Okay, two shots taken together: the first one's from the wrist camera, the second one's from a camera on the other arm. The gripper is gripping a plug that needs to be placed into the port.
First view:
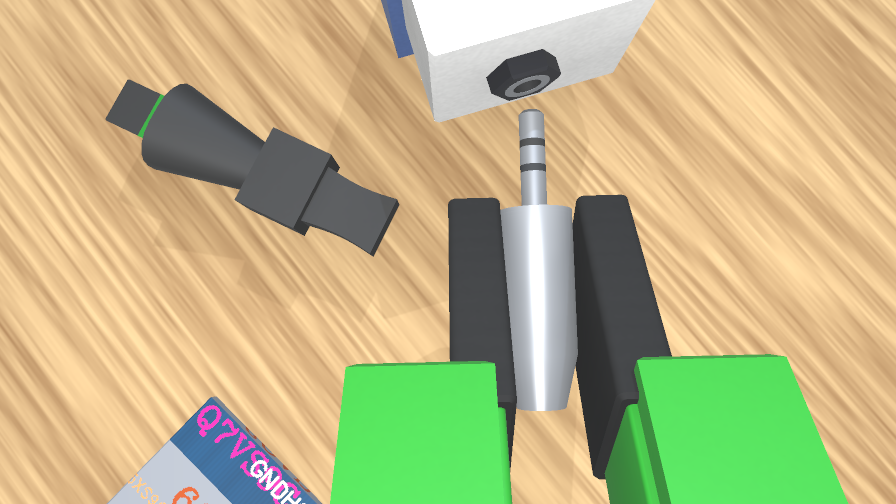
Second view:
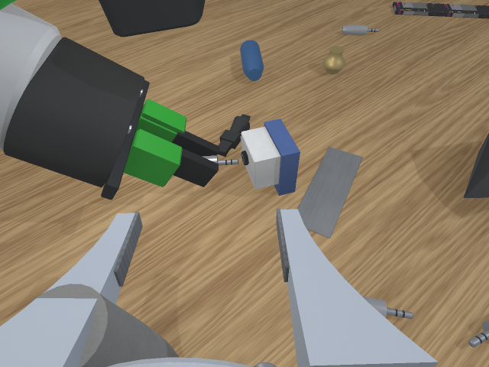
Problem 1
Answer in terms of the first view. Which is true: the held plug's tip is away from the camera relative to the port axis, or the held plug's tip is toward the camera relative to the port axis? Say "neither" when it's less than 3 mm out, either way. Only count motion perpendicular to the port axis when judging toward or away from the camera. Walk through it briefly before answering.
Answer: The first view: tip at (531, 111), port at (527, 86)
The second view: tip at (238, 161), port at (242, 158)
Let g be the gap along the axis, d the offset away from the first view's camera, and s the offset to the right in the first view
s ≈ -0.6 mm
In the first view it looks 3.4 mm out along the axis: 0.95 g + 0.32 d = 3.4
In the second view it looks 1.4 mm across the axis (down is positive): 0.83 d + 0.55 s = 1.4
Solving: g = 2.9 mm, d = 2.1 mm
=> neither
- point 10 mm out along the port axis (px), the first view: (549, 154)
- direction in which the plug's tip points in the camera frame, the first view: [-0.02, -0.99, 0.11]
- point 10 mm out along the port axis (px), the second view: (228, 161)
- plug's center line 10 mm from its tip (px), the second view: (223, 162)
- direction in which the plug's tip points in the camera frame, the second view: [1.00, -0.06, -0.02]
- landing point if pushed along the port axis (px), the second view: (242, 160)
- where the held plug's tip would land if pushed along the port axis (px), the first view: (524, 92)
